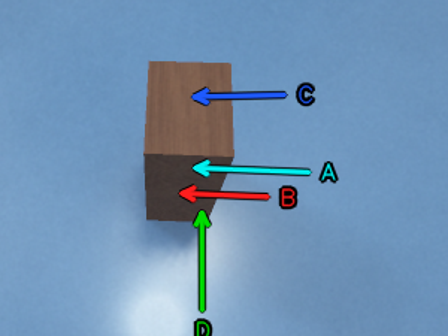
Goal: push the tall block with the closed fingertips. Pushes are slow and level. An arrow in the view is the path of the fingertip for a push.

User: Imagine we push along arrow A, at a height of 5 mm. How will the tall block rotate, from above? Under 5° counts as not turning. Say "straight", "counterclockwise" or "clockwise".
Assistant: counterclockwise
